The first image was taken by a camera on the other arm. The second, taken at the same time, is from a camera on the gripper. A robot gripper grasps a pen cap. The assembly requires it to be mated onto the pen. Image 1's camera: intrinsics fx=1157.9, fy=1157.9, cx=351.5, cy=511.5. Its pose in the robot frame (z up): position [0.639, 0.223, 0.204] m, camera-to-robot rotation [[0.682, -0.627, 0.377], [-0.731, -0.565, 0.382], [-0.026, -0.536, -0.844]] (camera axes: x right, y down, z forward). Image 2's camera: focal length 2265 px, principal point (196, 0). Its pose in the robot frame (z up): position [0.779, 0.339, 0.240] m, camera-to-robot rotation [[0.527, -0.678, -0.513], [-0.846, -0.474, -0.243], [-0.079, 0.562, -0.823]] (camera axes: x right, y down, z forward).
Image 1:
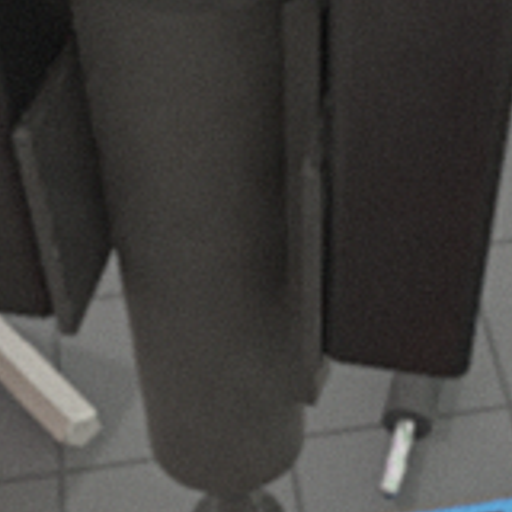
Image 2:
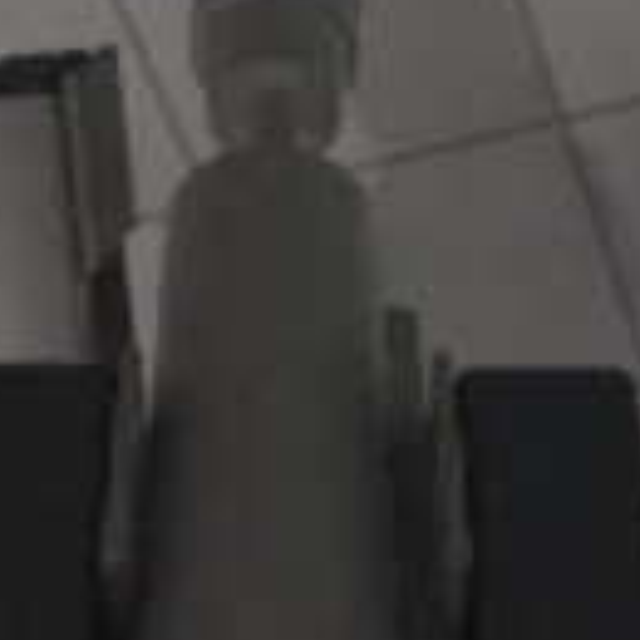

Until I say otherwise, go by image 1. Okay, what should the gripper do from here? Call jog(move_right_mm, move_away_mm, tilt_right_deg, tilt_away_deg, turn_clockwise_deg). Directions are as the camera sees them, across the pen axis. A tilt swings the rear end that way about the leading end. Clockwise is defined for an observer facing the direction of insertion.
jog(0.3, 0.0, 0, 0, 0)
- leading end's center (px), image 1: (227, 433)
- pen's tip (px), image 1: (234, 487)
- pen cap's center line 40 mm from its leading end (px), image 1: (198, 102)
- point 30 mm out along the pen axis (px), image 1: (218, 287)
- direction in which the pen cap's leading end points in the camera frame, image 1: [-0.03, 0.58, 0.81]
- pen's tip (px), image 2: (274, 161)
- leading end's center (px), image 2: (270, 230)
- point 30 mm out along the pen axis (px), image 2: (272, 405)
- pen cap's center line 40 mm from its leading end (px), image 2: (266, 614)
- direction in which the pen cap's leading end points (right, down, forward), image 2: [0.03, -0.51, 0.86]
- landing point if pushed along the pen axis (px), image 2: (270, 162)
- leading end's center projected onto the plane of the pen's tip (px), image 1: (232, 487)
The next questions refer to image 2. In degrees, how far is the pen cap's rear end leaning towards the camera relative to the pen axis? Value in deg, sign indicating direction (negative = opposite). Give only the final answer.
0
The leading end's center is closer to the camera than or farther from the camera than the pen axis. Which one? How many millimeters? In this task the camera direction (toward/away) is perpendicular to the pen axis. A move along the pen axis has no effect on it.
farther, 0.1 mm
